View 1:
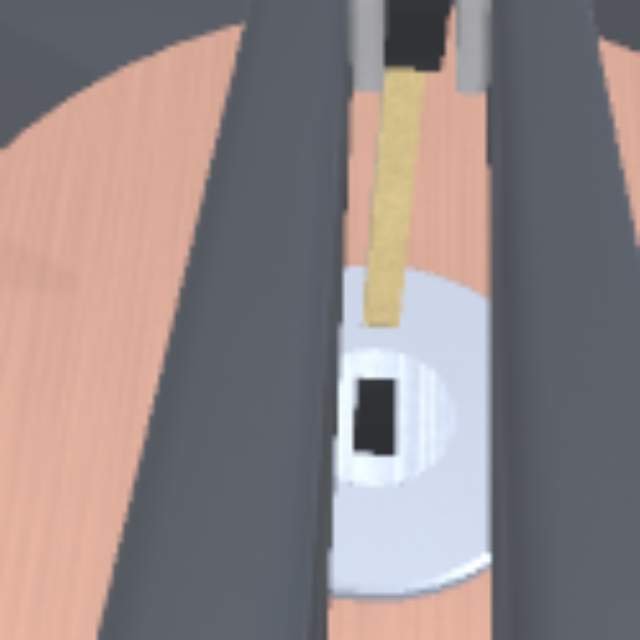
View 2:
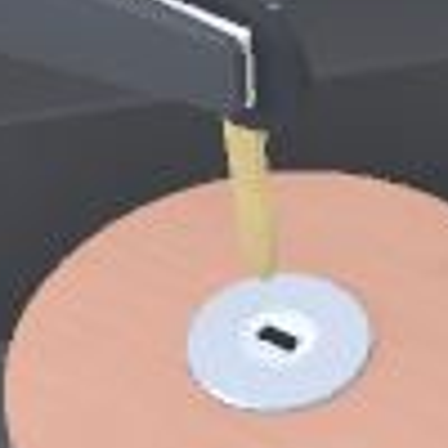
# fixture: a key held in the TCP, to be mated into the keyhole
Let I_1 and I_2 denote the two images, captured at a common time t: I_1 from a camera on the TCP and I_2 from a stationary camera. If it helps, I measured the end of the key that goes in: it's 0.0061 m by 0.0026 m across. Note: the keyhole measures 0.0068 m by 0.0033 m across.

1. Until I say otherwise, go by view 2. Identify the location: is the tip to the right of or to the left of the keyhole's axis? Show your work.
Tip at (267, 275), keyhole at (278, 338)
Gap along the axis ≈ 13.0 mm
Pushed straight in, it lands at (273, 336)
Its miss has a component of 5.2 px to the left
Scale that way ≈ 6.51 px/mm
Offset = 5.2 / 6.51 = 0.8 mm
So: Left

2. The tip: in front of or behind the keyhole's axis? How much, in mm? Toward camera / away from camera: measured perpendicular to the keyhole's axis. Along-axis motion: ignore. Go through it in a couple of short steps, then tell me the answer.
View 2: tip at (267, 275), keyhole at (278, 338)
View 1: tip at (380, 316), keyhole at (375, 416)
Let g be the gap along the axis, d the offset away from view 2's camera, and s the offset to the right in view 2
s ≈ -0.8 mm
In view 2 it looks 9.6 mm out along the axis: 0.71 g + 0.71 d = 9.6
In view 1 it looks 6.8 mm out along the axis: 0.58 g - 0.52 d + 0.63 s = 6.8
Solving: g = 13.0 mm, d = 0.5 mm
So: Behind, 0.5 mm
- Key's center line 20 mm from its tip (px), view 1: (397, 132)
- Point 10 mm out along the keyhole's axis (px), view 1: (378, 332)
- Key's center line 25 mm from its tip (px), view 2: (249, 154)
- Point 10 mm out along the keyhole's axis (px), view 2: (274, 291)
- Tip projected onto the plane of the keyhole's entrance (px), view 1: (376, 427)
